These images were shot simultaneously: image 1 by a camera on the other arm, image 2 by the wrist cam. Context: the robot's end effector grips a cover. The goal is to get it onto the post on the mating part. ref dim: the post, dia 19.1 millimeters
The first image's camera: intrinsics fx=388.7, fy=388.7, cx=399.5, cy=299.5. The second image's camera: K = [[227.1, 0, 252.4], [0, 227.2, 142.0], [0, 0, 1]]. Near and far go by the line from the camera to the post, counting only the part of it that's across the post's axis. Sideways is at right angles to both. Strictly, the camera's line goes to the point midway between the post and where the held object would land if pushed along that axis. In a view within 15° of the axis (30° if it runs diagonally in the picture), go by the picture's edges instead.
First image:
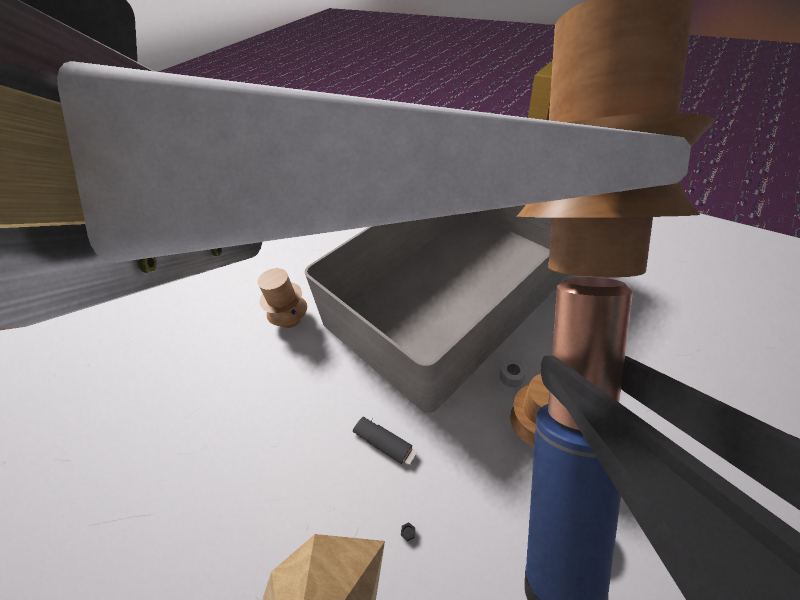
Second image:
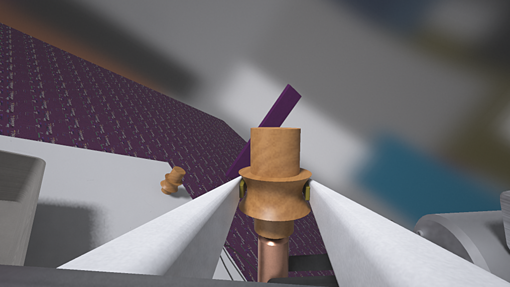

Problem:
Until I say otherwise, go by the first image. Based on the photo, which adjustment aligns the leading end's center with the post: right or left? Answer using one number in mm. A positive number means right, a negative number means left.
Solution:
0.1

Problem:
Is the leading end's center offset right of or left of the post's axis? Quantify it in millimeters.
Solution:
left, 0.1 mm
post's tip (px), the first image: (594, 281)
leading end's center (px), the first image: (594, 269)
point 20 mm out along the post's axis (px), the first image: (601, 208)
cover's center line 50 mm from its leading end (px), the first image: (614, 71)
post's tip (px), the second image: (273, 233)
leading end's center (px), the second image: (273, 228)
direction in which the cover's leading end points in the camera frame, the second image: [-0.01, 0.99, 0.10]
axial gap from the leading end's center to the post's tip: 3.4 mm
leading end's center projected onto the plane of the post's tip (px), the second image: (273, 234)
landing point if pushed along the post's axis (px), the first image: (593, 281)
